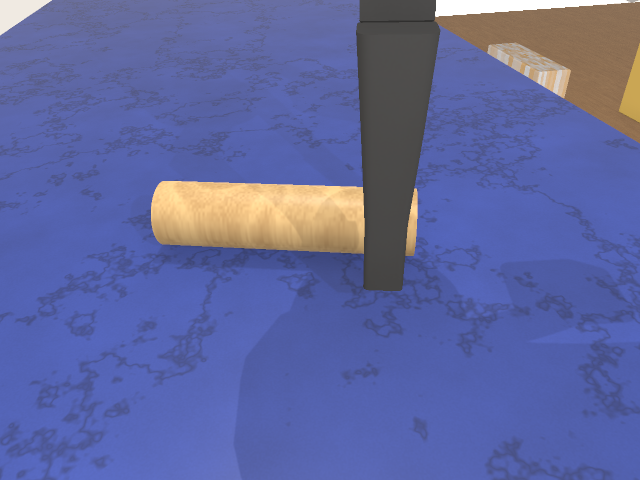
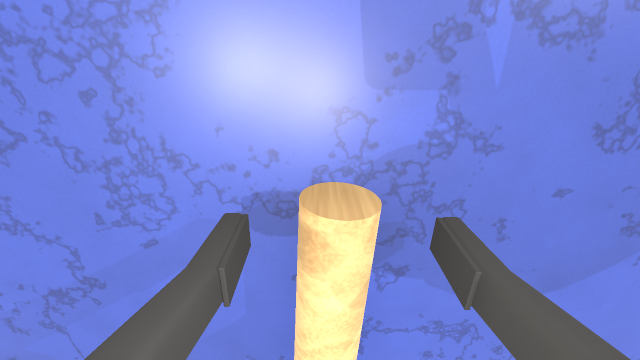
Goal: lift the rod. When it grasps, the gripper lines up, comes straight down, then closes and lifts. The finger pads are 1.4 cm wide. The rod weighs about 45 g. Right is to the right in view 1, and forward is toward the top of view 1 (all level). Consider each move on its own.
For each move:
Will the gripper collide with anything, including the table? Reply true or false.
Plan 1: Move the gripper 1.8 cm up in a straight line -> false
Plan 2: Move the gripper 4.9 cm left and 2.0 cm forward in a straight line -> false
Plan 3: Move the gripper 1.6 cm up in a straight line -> false
